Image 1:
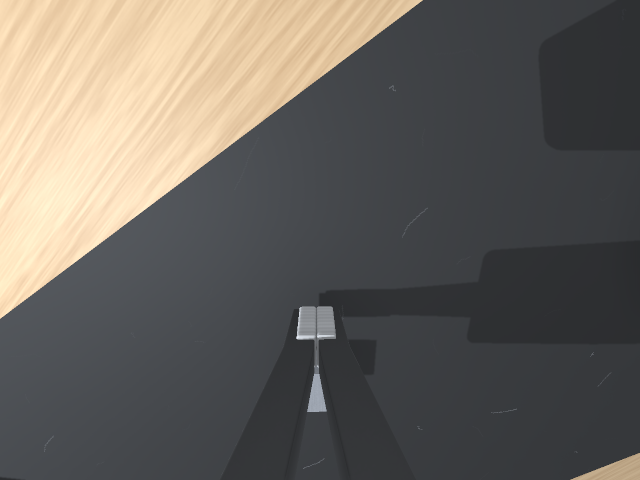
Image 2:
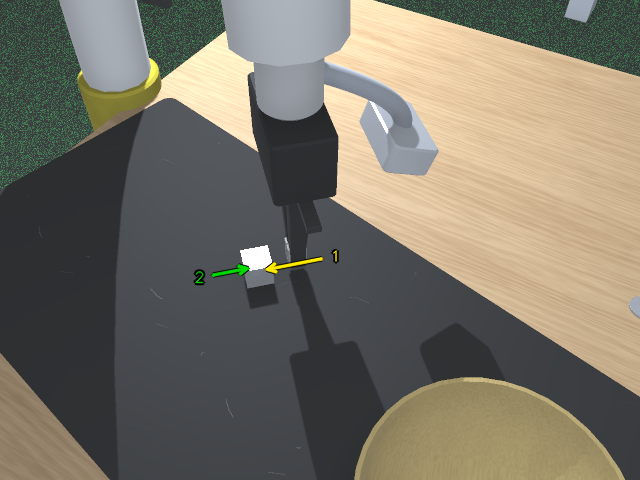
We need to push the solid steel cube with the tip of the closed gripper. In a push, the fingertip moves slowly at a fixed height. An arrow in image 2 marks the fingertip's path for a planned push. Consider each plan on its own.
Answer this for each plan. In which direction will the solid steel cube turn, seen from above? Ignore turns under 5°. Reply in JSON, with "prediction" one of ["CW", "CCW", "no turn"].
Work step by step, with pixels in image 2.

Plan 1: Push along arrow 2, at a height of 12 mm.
Center of mass: [257, 266]
Path: [213, 275] to [247, 268]
The line of the push goes through the center of mass.
That leaves almost no lever to turn it.
Answer: {"prediction": "no turn"}

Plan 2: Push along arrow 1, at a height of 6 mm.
Center of mass: [257, 266]
Path: [321, 258] to [267, 269]
The line of the push goes through the center of mass.
That leaves almost no lever to turn it.
Answer: {"prediction": "no turn"}
